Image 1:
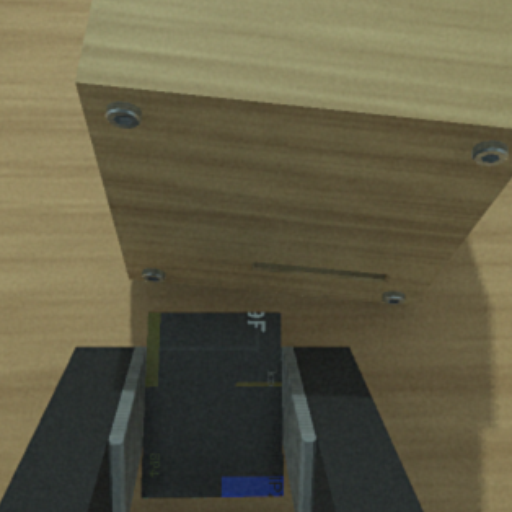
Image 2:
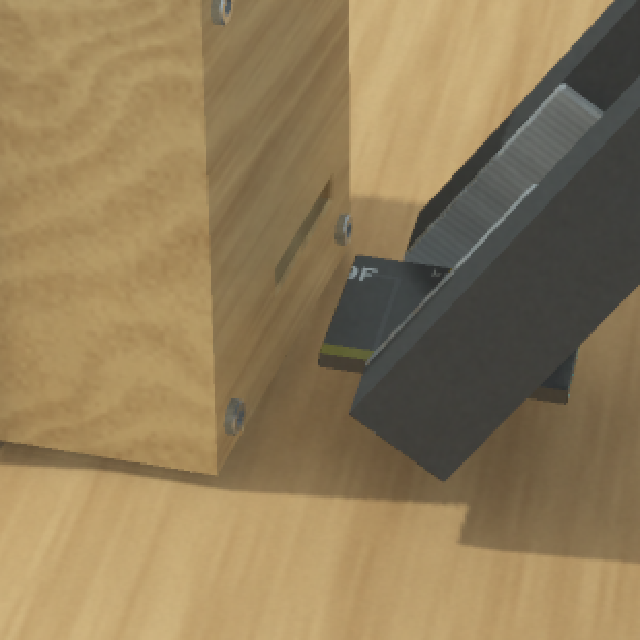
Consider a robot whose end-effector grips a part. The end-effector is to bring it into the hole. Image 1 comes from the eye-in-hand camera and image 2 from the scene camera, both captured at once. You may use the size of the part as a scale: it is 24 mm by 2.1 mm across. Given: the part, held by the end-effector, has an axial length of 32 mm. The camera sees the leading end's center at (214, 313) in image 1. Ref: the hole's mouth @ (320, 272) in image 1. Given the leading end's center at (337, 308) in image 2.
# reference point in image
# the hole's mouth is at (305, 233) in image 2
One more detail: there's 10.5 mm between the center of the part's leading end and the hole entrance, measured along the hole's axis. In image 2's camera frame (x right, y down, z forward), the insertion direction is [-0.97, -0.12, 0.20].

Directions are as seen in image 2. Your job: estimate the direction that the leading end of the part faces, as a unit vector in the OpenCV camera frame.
[-0.99, -0.14, 0.09]
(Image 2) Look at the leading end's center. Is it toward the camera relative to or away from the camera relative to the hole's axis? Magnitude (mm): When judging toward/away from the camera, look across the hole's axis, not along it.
16.8 mm toward
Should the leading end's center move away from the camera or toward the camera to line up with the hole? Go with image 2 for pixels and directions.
away
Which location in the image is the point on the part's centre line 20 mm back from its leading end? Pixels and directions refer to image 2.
(488, 331)
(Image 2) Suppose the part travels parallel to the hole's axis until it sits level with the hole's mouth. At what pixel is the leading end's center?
(260, 297)
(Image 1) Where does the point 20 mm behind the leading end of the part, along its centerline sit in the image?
(213, 425)
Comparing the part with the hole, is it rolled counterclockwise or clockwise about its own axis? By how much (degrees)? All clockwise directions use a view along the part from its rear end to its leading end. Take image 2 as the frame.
0.0°
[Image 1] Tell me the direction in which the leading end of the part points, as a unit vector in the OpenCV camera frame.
[-0.02, -0.94, 0.33]
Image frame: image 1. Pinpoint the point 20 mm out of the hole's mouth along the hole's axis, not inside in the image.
(315, 375)
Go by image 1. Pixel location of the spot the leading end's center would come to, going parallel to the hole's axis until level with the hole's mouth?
(220, 260)
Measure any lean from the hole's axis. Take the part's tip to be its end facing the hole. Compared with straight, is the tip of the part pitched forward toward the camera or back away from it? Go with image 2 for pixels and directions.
The tip is pitched forward toward the camera.
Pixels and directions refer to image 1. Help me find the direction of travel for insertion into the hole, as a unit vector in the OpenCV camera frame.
[0.07, -0.92, 0.40]
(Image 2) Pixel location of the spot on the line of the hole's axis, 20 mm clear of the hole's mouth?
(445, 253)
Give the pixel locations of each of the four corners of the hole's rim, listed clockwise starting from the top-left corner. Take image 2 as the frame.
(332, 177), (332, 199), (276, 292), (276, 269)
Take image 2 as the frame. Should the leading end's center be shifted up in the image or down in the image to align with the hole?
up
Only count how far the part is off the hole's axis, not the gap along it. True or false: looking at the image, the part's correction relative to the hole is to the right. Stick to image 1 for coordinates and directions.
True
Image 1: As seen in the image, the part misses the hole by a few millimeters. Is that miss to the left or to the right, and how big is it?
To the left, 19.1 mm
